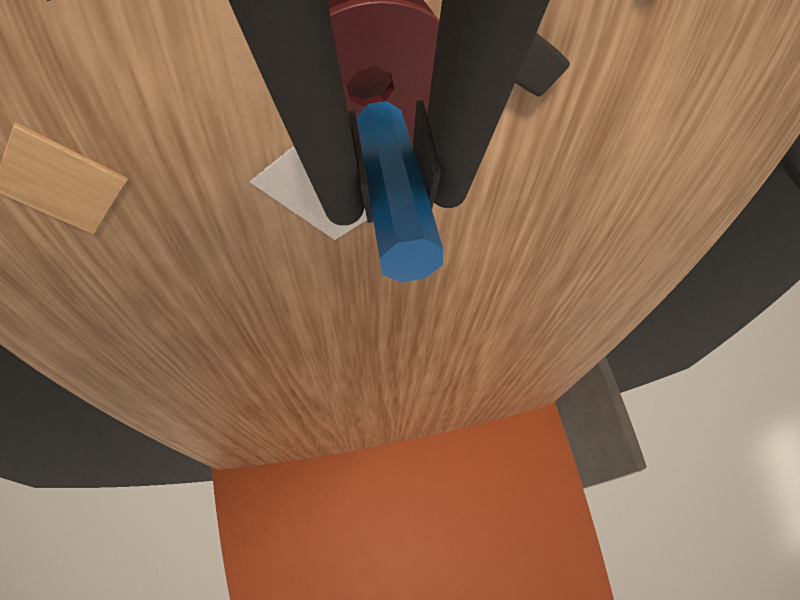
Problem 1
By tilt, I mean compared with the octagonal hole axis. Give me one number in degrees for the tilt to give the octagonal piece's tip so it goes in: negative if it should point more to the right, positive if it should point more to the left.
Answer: +3°
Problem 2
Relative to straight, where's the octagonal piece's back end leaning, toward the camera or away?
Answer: It's leaning toward the camera.
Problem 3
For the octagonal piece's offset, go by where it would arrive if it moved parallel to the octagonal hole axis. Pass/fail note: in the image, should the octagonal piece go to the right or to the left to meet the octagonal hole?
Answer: To the right
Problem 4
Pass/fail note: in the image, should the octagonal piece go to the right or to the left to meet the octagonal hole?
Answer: To the right
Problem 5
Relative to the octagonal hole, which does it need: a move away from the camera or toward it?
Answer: toward
